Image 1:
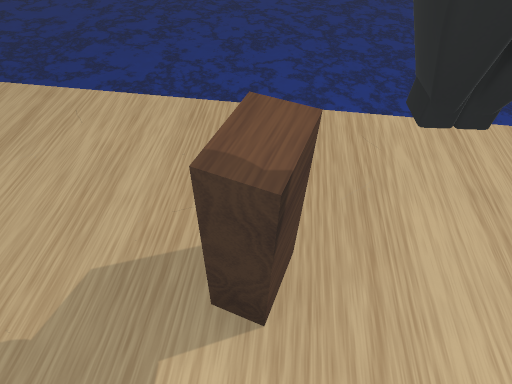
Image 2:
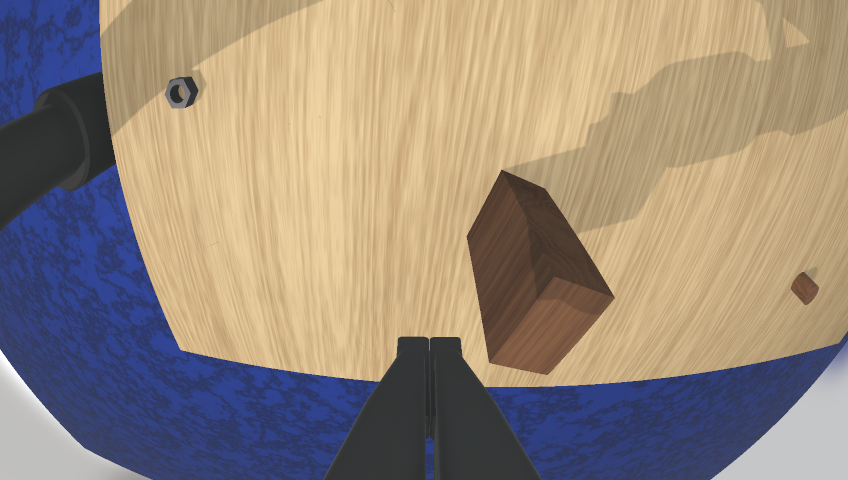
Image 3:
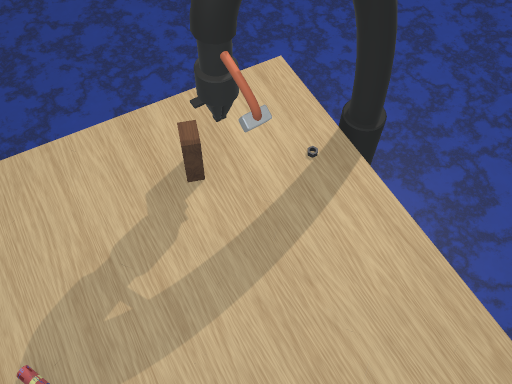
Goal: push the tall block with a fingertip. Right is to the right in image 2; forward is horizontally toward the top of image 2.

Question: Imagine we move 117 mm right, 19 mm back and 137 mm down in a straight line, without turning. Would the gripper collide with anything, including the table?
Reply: Yes.
